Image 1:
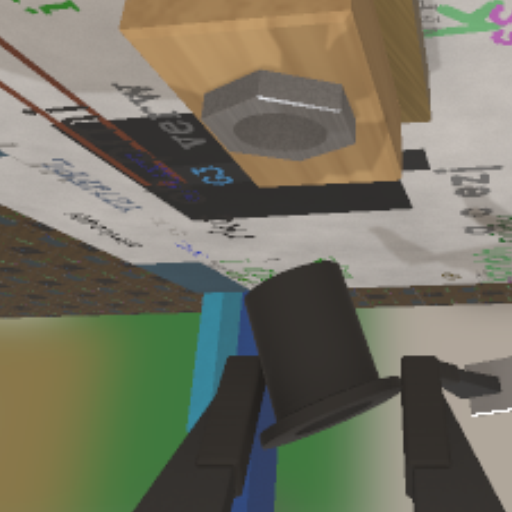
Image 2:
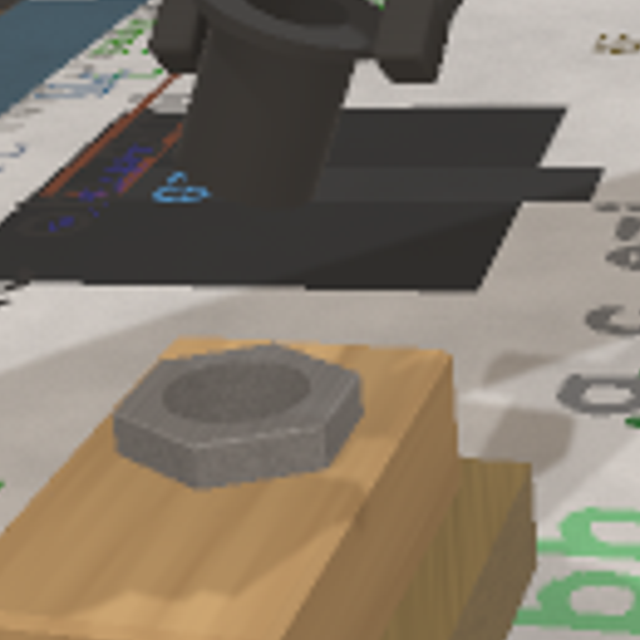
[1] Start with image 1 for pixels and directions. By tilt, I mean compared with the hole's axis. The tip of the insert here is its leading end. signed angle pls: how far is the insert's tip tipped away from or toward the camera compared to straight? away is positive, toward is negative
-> +6°
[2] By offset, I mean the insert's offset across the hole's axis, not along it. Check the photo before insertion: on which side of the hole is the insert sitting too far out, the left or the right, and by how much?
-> The right, 5 mm
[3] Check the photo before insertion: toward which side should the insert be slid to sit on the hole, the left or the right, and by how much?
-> The left, 5 mm
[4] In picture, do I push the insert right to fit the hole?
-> No
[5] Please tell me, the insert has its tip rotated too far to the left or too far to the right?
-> Too far to the left.
